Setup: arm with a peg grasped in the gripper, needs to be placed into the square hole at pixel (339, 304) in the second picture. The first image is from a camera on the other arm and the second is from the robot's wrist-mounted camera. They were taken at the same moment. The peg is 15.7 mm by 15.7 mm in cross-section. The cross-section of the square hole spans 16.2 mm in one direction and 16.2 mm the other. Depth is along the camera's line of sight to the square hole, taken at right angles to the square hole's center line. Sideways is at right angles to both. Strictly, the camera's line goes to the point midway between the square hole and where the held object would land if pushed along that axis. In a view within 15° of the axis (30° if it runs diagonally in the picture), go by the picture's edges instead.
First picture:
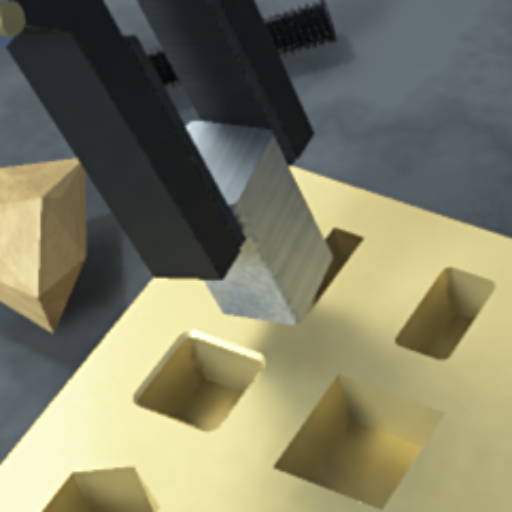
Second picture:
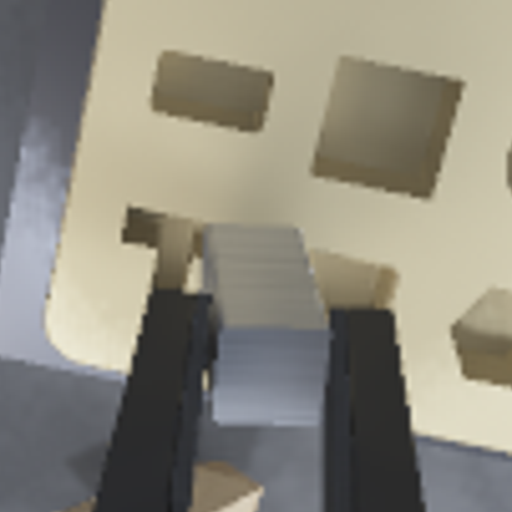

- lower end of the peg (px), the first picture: (277, 283)
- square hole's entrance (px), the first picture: (199, 379)
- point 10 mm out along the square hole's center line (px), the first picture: (186, 343)
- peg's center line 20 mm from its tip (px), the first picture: (238, 210)
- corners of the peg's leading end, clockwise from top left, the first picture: (255, 241), (335, 253), (299, 326), (218, 313)
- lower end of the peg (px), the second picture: (248, 268)
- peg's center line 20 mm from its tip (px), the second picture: (261, 331)
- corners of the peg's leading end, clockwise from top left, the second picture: (204, 222), (301, 227), (291, 312), (197, 308)
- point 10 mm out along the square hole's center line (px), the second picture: (345, 328)
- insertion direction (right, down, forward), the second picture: [0.04, -0.28, 0.96]
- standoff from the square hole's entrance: 9.3 mm
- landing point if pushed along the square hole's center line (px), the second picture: (247, 248)
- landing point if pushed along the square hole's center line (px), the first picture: (287, 317)
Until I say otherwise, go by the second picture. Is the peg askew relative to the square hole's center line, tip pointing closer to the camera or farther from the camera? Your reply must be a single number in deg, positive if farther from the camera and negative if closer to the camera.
-7
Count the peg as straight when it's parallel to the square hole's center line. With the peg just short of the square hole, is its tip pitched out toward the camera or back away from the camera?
Out toward the camera
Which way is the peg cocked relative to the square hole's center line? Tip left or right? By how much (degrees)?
3 deg left
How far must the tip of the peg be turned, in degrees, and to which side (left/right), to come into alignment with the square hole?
3 degrees, right
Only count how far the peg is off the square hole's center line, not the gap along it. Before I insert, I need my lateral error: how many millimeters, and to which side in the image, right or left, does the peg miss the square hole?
13.8 mm, left
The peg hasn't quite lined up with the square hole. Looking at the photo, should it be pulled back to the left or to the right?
It should be pulled back to the right.
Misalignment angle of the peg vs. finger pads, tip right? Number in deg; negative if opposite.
-7
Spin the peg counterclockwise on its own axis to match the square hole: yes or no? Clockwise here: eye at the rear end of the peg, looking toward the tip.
no
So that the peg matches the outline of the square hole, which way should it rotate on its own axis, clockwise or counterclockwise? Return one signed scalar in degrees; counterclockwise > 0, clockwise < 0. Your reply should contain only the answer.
-8
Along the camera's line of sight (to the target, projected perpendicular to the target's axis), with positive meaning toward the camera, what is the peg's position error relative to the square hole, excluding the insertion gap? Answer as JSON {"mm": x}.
{"mm": 12.7}
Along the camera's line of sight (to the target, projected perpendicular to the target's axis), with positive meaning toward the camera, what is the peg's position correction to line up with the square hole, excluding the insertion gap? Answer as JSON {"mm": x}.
{"mm": -12.7}
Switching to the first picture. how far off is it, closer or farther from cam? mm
farther, 7.3 mm
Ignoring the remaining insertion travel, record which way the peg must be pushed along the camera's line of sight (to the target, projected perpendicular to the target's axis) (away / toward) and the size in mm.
Toward, 7.3 mm
